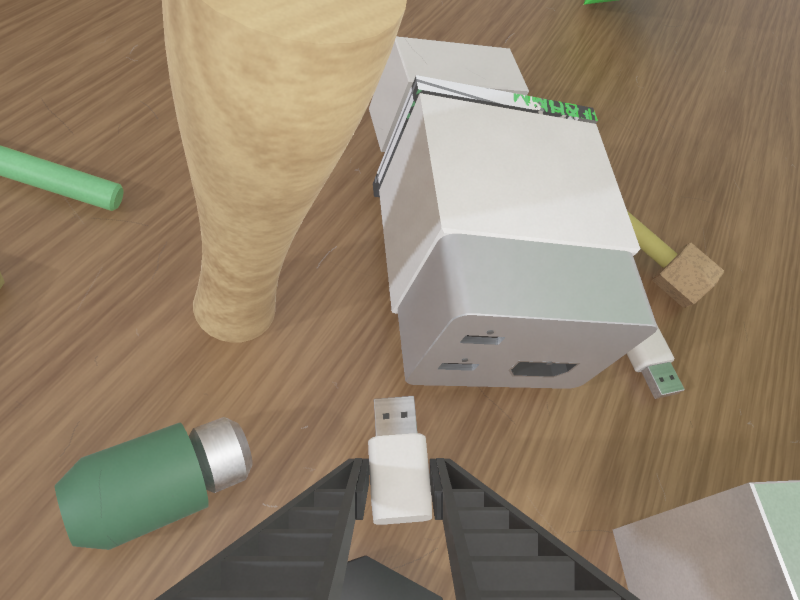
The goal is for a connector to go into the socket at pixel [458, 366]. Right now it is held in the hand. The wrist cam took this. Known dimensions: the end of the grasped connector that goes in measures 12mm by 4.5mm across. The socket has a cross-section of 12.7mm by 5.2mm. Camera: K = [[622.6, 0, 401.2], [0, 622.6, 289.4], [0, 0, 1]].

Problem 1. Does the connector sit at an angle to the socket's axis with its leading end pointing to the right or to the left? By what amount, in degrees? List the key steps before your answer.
Leading end at (393, 399)
30 mm back along its center line: (401, 503)
If it were straight, that would be at (404, 503)
The difference has a component of 2.4 px to the left
At about 3.64 px/mm, that's 2.4 / 3.64 = 0.7 mm
Its back end leans asin(0.7 / 30) = 1° that way, so its leading end points to the right
Final answer: right, 1°

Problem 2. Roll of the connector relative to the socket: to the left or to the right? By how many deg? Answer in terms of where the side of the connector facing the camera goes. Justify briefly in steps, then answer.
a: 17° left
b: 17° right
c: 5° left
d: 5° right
Across its leading end, its midline runs from (373, 401) to (413, 398)
Matched to the socket, that would run from (374, 399) to (412, 400)
So it's rolled about 17° to the left
Final answer: a

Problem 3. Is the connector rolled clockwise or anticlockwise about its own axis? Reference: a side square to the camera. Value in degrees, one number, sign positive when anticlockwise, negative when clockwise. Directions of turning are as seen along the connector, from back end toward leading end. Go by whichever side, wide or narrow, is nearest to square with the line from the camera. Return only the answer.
-1

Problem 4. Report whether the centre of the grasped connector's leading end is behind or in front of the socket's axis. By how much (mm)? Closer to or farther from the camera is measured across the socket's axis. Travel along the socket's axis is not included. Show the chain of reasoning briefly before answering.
Leading end at (393, 399), socket at (458, 366)
Gap along the axis ≈ 10.3 mm
Pushed straight in, it lands at (390, 368)
Its miss has a component of 7.0 px toward the viewer
Scale that way ≈ 1.27 px/mm
Offset = 7.0 / 1.27 = 5.5 mm
Final answer: in front, 5.5 mm
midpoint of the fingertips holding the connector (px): (399, 470)
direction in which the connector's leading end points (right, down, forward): [-0.08, -0.85, 0.51]
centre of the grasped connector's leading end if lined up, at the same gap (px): (463, 397)
